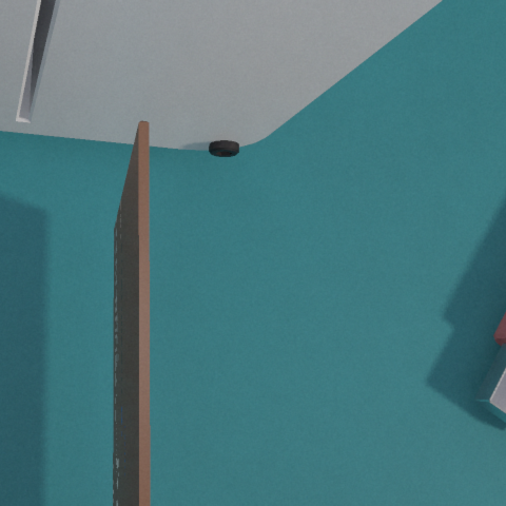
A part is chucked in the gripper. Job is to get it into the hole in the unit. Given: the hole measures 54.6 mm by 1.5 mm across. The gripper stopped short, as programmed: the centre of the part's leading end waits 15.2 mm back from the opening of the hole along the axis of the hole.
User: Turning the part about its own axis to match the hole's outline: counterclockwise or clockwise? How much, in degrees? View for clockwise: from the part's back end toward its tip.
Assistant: Clockwise, 8 degrees
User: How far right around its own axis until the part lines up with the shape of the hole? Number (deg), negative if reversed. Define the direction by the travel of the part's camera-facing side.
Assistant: 8
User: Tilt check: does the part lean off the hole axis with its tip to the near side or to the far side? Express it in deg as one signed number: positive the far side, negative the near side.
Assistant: 0
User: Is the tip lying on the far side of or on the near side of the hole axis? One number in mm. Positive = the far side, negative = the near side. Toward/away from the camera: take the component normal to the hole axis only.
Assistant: 3.8
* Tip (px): (126, 189)
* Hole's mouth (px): (38, 51)
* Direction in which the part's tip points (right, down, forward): [0.00, -0.99, 0.14]
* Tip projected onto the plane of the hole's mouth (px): (132, 70)
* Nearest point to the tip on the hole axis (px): (29, 175)
